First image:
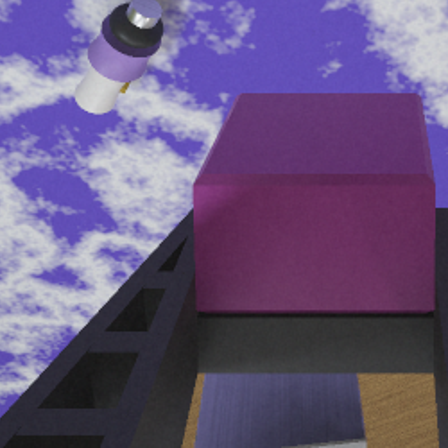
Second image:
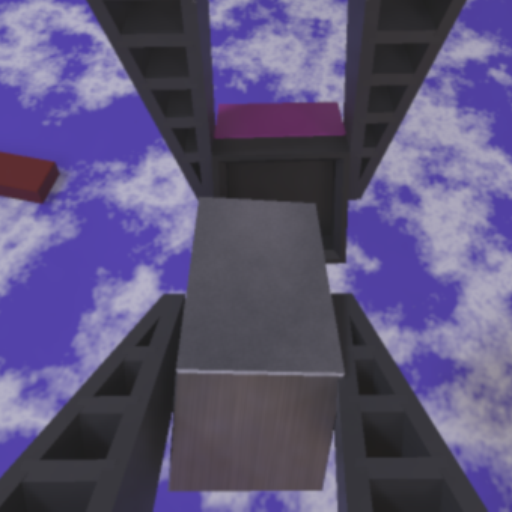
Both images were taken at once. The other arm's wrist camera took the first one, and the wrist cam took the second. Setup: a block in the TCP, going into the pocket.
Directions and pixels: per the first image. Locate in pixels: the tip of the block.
(280, 387)
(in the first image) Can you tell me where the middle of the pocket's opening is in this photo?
(323, 299)
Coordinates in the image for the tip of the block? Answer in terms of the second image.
(252, 248)
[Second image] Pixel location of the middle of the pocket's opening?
(281, 212)
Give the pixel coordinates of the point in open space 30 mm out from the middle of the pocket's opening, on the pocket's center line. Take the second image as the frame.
(285, 290)
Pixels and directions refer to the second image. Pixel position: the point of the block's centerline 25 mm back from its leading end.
(252, 322)
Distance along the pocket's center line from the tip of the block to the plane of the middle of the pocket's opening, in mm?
16.0 mm
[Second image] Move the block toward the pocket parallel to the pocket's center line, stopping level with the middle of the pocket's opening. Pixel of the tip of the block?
(253, 209)
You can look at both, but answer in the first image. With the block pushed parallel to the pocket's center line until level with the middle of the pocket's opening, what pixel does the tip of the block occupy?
(279, 303)
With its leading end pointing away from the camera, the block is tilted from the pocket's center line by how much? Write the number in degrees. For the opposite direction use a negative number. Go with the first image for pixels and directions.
2
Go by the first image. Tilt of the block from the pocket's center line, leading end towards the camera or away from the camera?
away
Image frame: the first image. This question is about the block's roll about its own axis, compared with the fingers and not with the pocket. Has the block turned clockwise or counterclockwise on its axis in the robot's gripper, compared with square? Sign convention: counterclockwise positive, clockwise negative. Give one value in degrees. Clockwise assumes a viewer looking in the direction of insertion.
-7
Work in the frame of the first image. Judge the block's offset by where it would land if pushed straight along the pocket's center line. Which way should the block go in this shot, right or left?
It should go right.
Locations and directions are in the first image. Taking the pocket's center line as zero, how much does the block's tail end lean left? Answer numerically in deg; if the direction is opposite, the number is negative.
-1
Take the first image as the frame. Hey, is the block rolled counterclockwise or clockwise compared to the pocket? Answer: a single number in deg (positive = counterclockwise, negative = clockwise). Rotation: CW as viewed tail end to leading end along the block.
-7
